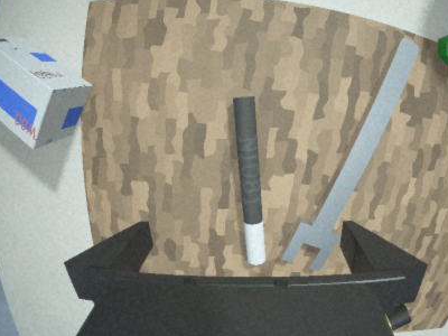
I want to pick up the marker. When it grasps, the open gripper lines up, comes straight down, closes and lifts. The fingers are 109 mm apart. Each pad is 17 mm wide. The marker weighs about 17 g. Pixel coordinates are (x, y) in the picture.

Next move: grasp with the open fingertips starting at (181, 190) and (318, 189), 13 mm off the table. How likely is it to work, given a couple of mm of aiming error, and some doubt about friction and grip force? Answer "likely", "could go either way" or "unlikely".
could go either way
